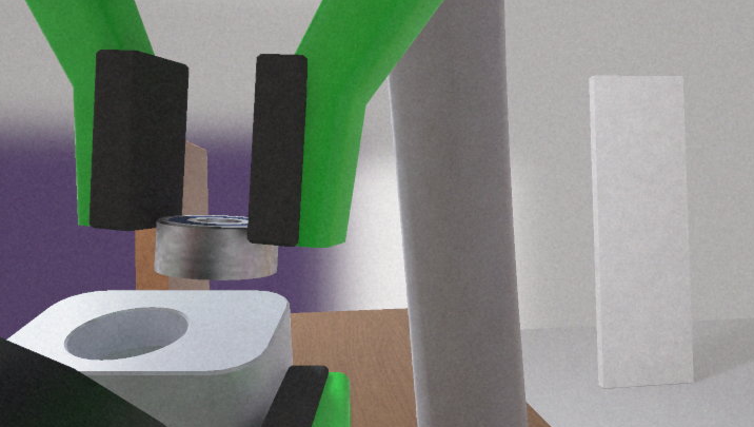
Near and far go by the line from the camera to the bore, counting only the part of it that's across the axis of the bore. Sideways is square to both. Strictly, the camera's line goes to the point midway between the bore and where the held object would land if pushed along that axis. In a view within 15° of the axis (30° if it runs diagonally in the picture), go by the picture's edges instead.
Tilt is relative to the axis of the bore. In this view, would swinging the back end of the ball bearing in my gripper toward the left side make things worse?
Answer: No

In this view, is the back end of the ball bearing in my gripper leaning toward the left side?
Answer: No

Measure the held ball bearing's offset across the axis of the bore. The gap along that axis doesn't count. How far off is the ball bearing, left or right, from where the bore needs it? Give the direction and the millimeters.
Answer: 14 mm right

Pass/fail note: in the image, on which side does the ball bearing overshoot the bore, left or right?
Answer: Right

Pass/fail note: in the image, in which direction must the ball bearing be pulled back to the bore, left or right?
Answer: Left

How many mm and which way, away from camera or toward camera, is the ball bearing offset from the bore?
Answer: 11 mm toward the camera.

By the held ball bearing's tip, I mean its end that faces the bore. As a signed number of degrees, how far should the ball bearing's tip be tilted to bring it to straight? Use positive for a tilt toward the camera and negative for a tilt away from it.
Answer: -10°
